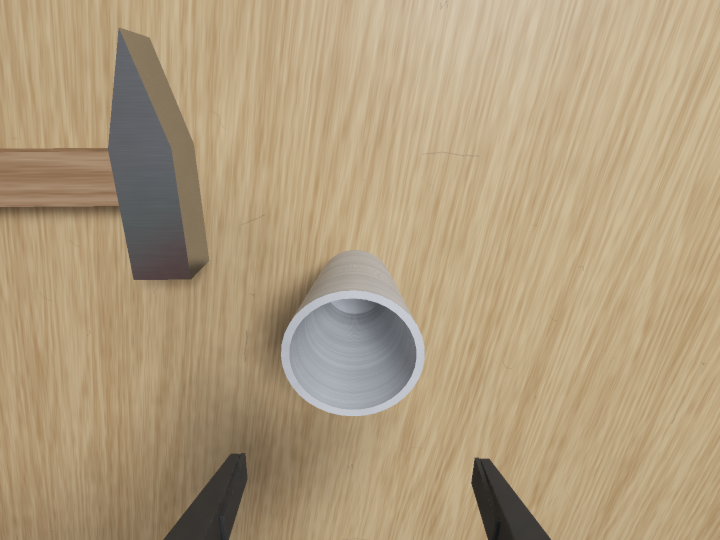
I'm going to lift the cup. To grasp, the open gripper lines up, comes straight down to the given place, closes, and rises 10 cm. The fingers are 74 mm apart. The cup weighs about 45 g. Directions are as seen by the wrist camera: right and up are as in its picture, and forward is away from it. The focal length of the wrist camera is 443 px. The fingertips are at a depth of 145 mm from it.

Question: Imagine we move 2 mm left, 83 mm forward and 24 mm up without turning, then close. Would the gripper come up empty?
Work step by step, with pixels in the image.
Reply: Open fingertips: (284, 347) and (427, 350)
Their height above the table: 48 mm
Way in: clear.
The fingers overlap it by 36 mm from their tips.
Width at the pads: 54 mm
Once gripped, the pads press on it about 10° from head-on.
Weight: about 45 g
Center of mass: (354, 312), 17 mm horizontally from the middle of where it's gripped
The pads can hold that.
Answer: No.

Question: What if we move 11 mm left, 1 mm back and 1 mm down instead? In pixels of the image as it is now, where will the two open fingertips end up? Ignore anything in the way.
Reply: (211, 470) and (439, 474)

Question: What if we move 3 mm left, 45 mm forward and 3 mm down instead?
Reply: (267, 426) and (440, 430)
